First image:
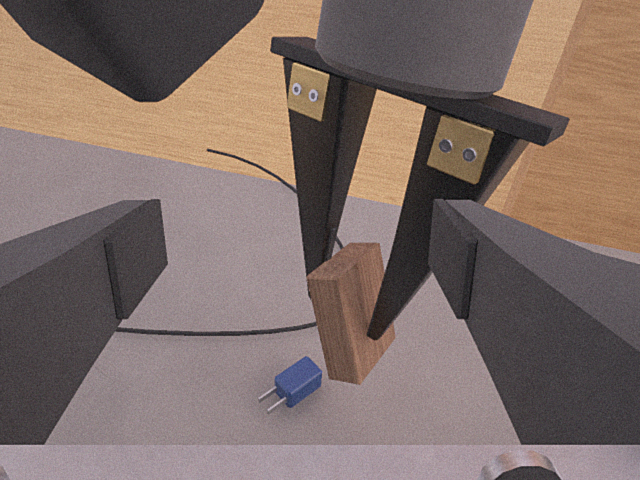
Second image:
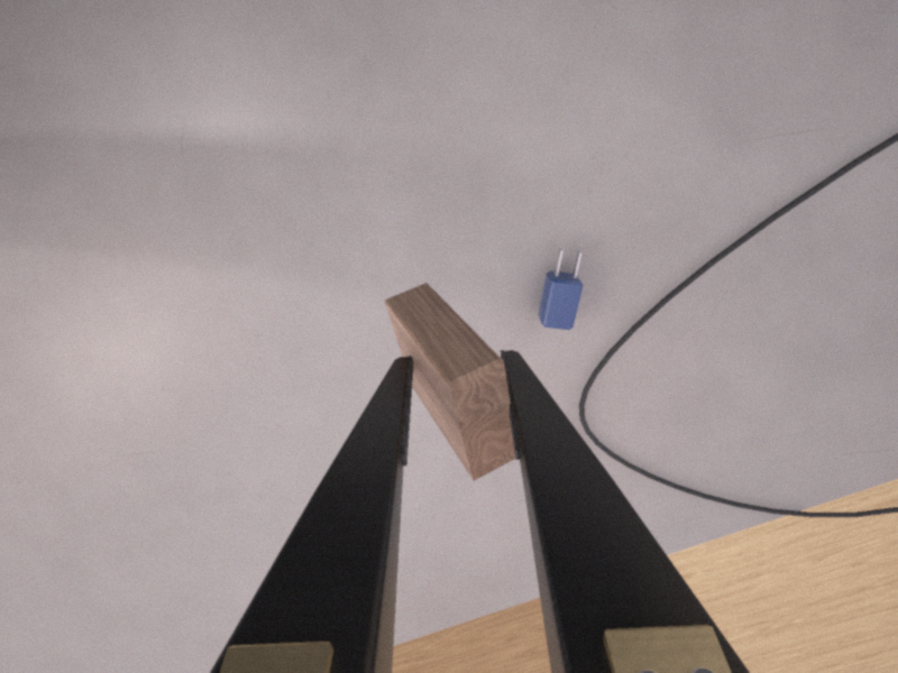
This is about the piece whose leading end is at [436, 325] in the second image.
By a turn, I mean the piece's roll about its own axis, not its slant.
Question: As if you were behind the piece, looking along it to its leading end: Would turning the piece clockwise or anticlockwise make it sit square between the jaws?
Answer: Anticlockwise
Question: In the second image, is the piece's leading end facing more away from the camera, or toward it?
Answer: Toward
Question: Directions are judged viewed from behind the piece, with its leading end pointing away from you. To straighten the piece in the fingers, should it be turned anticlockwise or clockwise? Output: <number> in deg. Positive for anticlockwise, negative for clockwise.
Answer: 25
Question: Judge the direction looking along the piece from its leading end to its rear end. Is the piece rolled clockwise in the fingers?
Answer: No
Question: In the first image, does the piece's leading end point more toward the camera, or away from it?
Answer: Toward
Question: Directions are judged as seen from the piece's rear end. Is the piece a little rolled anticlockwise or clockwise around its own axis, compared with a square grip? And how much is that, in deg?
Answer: 25° clockwise
